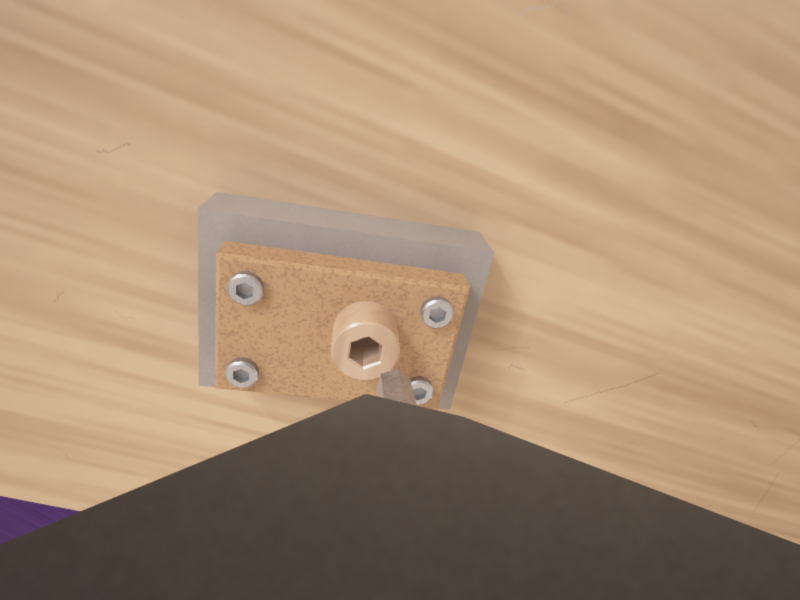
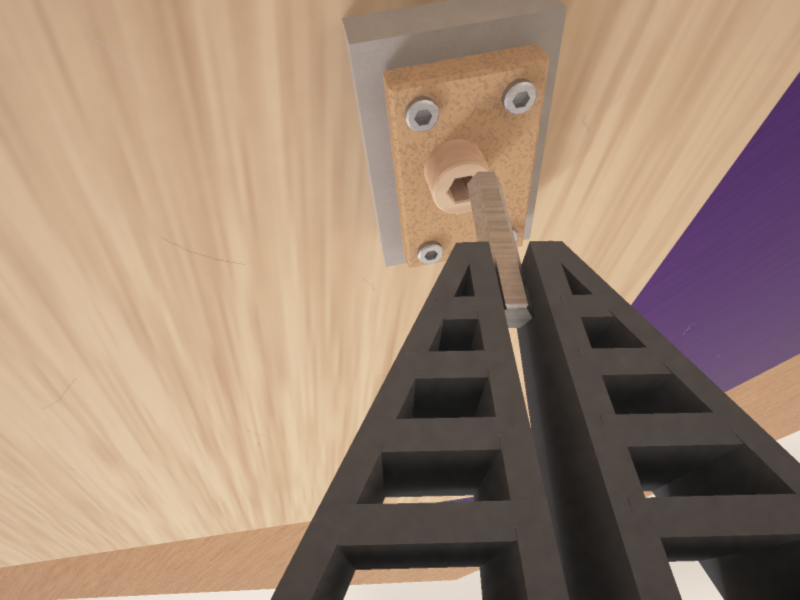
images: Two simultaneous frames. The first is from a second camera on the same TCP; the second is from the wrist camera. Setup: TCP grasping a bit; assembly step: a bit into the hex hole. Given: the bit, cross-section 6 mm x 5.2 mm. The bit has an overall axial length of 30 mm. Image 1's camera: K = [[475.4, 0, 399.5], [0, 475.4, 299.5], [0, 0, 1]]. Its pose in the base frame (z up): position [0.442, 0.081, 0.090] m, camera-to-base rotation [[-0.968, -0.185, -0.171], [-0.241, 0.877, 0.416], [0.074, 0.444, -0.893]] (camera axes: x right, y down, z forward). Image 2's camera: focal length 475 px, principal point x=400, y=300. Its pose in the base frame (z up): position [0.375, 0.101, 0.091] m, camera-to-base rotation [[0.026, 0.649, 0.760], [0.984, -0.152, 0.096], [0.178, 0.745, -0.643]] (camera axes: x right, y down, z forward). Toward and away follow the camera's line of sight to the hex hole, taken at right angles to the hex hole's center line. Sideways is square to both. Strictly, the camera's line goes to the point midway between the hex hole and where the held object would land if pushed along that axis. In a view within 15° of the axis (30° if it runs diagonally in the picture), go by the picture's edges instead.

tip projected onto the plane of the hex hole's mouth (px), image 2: x=475, y=165
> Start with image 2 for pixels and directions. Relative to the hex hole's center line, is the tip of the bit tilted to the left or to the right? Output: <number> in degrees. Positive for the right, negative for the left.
9
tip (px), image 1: x=393, y=383
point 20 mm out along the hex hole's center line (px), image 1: x=367, y=431
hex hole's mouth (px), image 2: x=463, y=189
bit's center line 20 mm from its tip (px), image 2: x=501, y=263
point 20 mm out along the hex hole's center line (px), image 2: x=495, y=261
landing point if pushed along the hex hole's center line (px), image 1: x=391, y=365
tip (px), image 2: x=483, y=182
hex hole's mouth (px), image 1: x=365, y=352
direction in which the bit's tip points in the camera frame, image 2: [-0.02, -0.77, 0.64]
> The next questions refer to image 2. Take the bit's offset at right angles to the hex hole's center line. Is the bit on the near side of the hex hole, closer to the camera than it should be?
Yes
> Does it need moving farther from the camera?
Yes.
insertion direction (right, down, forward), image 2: [-0.18, -0.75, 0.64]
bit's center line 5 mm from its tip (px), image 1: x=395, y=398
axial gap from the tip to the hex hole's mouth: 5.3 mm
